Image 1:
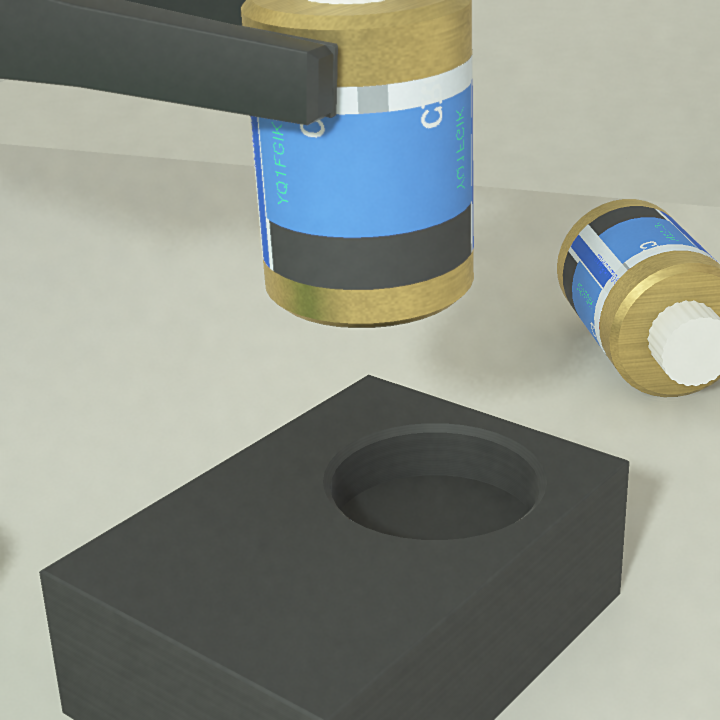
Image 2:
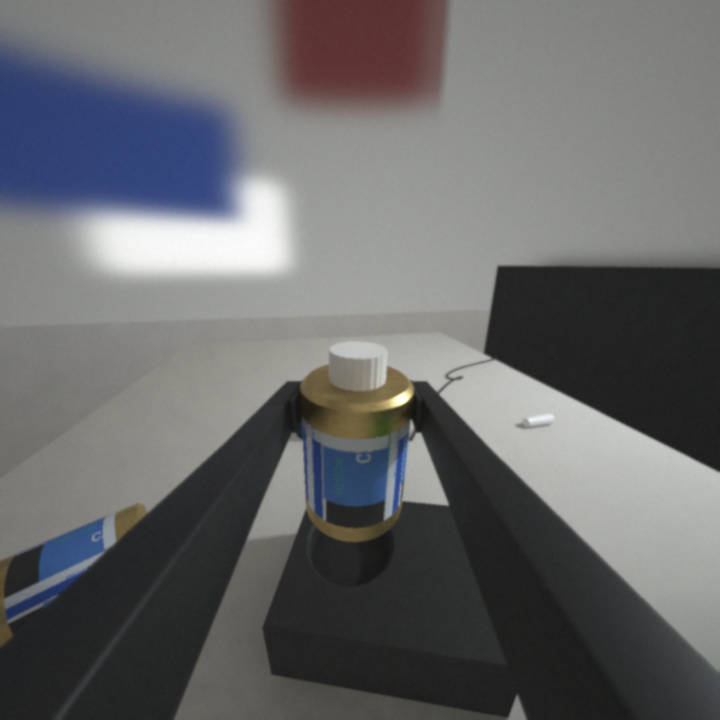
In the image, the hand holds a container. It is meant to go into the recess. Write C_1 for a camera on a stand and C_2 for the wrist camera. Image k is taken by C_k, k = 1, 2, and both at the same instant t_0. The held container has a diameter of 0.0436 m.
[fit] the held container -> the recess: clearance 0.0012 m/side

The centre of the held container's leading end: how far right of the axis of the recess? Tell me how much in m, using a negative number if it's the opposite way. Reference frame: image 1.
-0.0132
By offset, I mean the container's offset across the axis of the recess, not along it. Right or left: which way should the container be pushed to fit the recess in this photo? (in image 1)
It should be pushed to the right.
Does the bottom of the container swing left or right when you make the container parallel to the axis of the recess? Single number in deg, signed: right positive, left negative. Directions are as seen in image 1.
-1
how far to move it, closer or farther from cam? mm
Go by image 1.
closer, 4.9 mm
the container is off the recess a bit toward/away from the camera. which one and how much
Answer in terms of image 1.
away, 4.9 mm
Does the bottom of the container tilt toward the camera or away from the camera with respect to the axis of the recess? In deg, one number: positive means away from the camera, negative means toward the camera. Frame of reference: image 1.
1
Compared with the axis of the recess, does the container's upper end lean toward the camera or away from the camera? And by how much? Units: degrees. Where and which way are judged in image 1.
Toward, 1°
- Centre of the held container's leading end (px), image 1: (369, 286)
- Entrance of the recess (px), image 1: (434, 477)
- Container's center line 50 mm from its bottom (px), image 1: (358, 49)
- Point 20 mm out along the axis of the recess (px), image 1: (434, 397)
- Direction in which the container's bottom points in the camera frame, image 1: [0.05, 0.88, 0.46]
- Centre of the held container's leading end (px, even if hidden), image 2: (353, 499)
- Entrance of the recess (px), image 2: (350, 539)
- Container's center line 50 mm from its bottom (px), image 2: (356, 403)
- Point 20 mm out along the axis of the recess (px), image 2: (350, 512)
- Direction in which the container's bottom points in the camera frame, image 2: [-0.03, 0.94, 0.33]
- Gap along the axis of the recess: 0.0439 m
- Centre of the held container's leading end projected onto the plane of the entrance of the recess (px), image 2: (354, 565)
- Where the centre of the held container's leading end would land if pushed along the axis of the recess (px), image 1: (374, 466)
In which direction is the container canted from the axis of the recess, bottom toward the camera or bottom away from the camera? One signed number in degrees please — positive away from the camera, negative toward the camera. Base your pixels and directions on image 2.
0
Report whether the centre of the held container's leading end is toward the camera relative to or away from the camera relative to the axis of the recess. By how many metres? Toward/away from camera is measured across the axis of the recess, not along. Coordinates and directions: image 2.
Toward, 0.0140 m
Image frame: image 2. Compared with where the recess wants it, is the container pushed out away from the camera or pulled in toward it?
Pulled in
